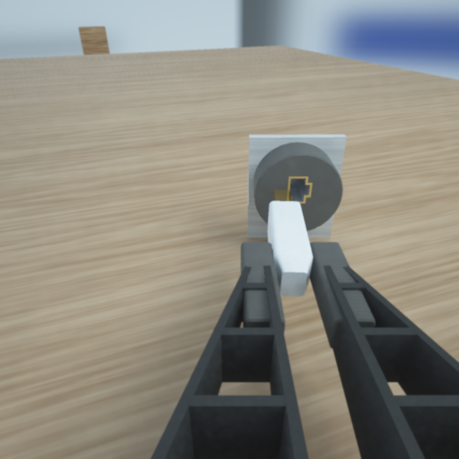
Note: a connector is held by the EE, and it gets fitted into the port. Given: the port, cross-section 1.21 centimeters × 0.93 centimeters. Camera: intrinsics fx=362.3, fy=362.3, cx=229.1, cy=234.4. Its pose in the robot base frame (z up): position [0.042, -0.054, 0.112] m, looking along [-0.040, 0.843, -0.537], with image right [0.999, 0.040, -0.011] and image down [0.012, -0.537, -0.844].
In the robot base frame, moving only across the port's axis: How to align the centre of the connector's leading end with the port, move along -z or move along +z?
+z
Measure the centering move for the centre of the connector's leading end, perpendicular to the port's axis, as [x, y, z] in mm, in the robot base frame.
[8.7, 0.2, 0.8]
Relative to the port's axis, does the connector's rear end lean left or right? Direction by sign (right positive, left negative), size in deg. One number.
-2
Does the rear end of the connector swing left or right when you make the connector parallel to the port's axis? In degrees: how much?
2 deg right
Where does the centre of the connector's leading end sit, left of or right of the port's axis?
Left
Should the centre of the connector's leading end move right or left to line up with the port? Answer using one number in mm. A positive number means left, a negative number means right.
-8.5
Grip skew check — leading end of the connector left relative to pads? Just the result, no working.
No
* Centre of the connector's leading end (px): (280, 200)
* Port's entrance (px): (297, 190)
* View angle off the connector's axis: 29 deg
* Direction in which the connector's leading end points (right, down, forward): [0.04, -0.56, 0.83]
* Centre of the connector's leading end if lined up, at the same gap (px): (300, 199)
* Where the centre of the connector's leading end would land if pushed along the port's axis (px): (278, 191)
